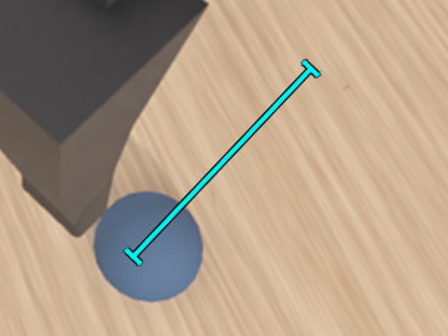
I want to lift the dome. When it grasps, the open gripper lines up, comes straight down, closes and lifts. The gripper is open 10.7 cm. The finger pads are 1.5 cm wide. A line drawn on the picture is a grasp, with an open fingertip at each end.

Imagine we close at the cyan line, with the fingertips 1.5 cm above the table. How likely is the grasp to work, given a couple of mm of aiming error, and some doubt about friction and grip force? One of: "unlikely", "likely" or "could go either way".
unlikely
